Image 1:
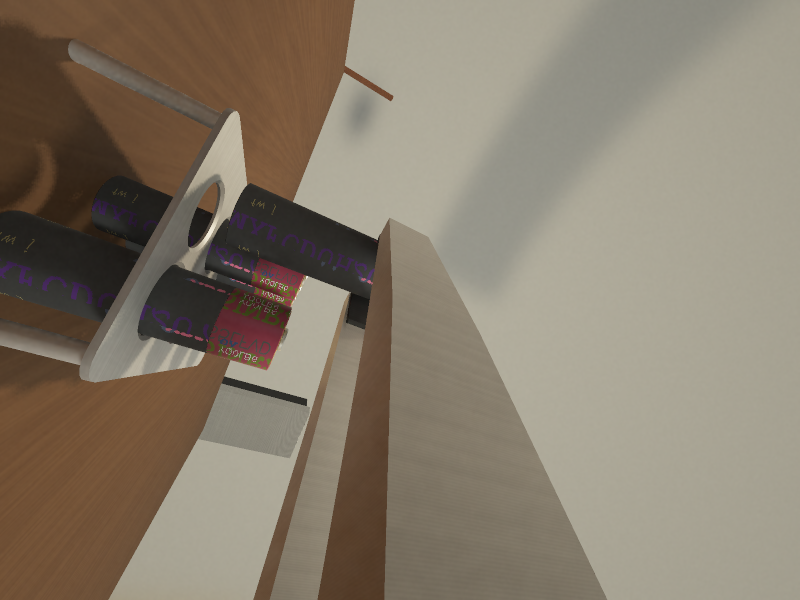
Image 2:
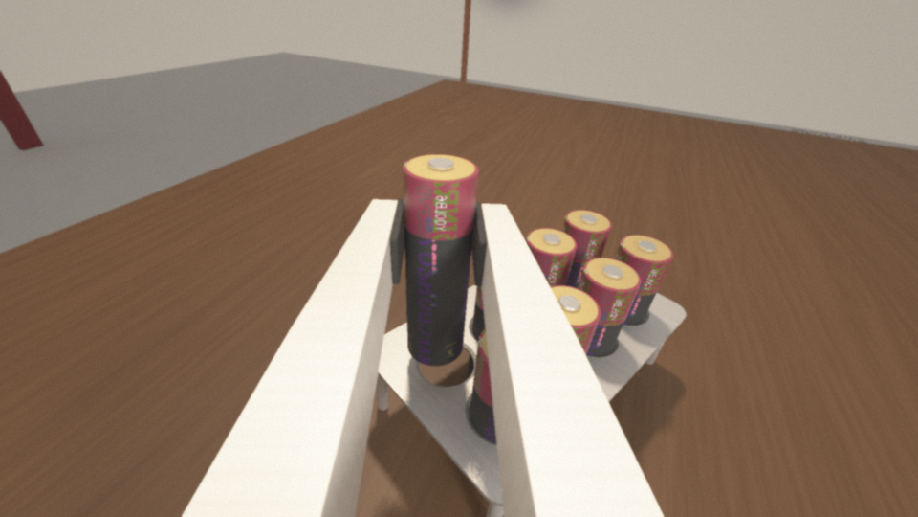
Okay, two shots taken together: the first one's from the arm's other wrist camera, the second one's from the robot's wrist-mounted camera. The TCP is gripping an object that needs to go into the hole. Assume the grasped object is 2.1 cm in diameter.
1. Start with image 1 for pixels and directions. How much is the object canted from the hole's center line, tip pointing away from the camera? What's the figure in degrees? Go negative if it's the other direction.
-1
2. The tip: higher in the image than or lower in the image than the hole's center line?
Higher
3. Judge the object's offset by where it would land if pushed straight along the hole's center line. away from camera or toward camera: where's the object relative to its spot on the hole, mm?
toward camera, 1 mm
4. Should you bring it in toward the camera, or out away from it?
Out away from it
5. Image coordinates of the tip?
(238, 214)
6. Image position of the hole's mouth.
(207, 217)
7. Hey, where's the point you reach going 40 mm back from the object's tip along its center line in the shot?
(356, 263)
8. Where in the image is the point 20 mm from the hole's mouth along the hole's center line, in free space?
(272, 243)
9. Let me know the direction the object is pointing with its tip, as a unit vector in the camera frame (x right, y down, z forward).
[-0.88, -0.34, -0.33]
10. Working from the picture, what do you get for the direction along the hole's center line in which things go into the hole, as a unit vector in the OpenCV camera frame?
[-0.88, -0.36, -0.31]
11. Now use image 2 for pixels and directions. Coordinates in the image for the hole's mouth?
(446, 361)
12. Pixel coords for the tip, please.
(435, 345)
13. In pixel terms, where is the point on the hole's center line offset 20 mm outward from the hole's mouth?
(448, 324)
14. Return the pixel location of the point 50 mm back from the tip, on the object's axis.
(439, 229)
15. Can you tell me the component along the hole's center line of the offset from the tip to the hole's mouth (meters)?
0.008 m
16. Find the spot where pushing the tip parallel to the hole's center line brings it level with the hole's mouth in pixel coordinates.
(435, 359)
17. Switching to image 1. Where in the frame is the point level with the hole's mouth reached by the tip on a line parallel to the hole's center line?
(211, 202)
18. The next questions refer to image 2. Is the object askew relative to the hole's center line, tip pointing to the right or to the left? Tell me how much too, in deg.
0°
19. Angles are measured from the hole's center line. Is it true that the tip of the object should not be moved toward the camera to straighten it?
Yes
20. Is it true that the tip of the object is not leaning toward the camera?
No
